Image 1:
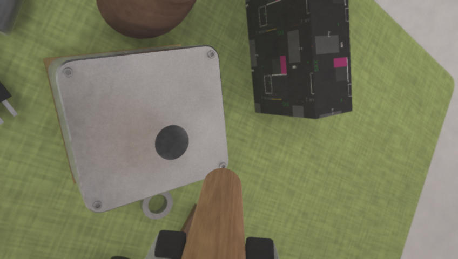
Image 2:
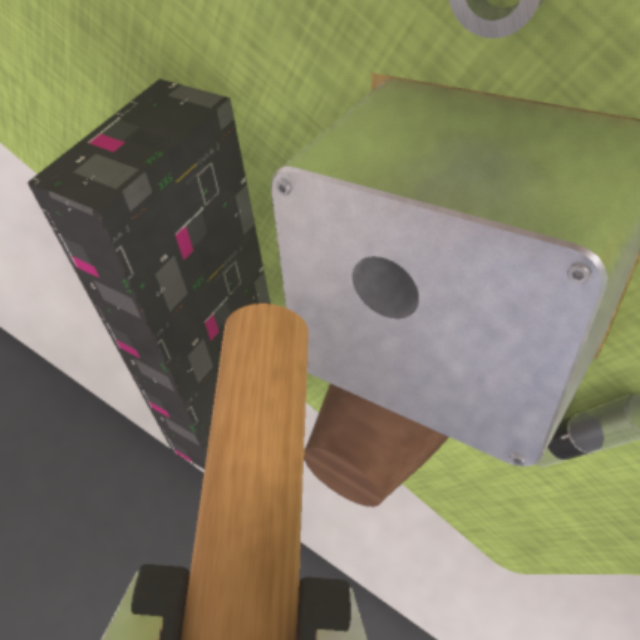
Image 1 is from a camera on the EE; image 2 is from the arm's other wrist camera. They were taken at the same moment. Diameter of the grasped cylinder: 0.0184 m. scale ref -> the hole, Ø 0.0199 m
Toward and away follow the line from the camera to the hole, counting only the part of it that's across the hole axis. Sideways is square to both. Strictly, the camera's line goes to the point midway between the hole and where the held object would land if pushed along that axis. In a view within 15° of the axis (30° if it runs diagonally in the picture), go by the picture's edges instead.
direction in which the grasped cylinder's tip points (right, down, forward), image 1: [0.01, -0.17, 0.99]
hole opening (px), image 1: [172, 142]
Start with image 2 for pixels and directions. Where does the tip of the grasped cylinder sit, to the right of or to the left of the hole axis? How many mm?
14.0 mm left
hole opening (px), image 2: [384, 288]
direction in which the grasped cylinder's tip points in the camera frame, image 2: [0.07, -0.82, 0.57]
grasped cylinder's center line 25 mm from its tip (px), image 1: [219, 207]
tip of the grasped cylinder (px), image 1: [222, 186]
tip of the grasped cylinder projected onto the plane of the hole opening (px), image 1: [187, 163]
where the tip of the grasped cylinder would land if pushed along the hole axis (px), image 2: [359, 234]
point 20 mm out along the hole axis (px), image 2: [344, 335]
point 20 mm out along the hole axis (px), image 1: [187, 151]
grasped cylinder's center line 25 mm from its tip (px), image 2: [257, 431]
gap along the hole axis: 39.7 mm
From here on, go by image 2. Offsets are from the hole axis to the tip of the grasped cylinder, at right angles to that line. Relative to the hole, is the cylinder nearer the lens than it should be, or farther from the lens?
Nearer
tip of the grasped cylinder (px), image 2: [266, 332]
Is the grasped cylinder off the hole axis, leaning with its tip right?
no
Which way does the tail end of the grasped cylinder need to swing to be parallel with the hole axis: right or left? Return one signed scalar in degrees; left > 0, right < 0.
30
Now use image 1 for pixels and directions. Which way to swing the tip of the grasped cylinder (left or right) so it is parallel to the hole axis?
left
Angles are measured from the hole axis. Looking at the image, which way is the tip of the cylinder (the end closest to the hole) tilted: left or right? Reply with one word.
right
